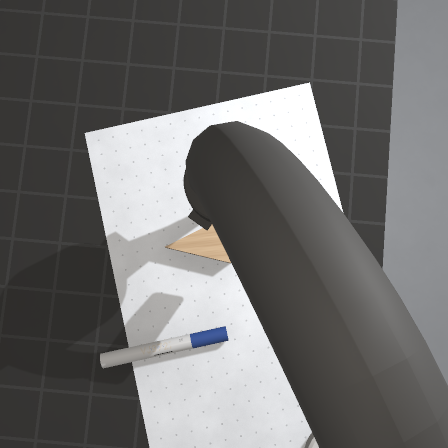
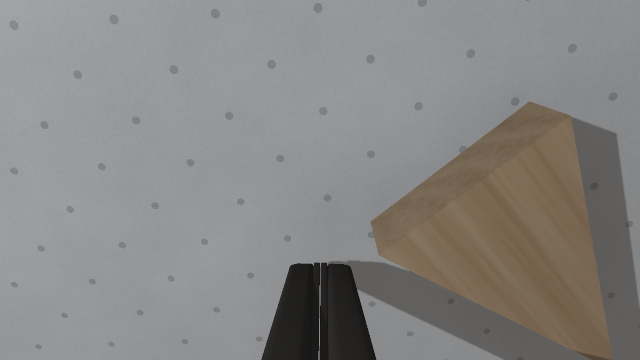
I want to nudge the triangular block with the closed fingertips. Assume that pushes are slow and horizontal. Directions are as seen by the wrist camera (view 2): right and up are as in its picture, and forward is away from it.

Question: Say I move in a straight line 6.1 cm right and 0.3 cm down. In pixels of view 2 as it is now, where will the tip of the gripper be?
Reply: (541, 279)

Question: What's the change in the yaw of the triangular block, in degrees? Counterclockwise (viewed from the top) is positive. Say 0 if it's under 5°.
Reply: 18
